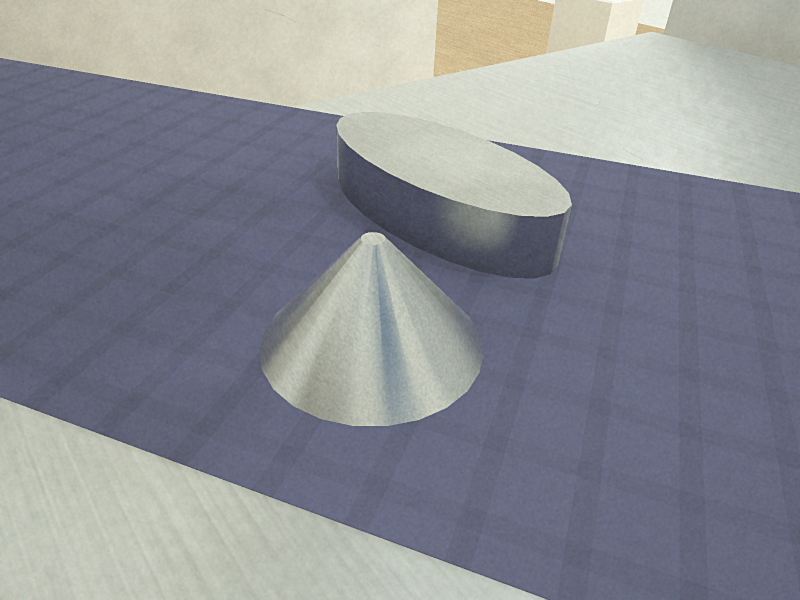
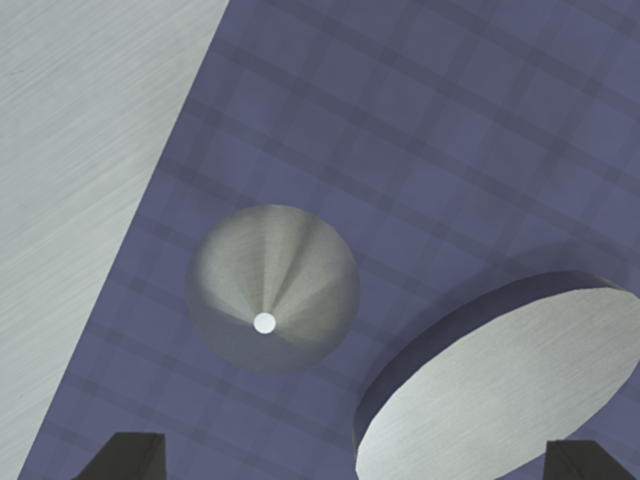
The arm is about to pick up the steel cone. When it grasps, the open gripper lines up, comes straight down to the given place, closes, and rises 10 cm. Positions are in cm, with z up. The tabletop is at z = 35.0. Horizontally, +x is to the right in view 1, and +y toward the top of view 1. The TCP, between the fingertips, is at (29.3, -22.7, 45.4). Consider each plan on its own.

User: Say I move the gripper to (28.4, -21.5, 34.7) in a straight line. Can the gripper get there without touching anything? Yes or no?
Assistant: No

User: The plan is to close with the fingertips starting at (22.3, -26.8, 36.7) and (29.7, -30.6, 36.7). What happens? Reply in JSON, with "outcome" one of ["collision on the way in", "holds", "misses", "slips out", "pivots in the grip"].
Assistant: {"outcome": "misses"}
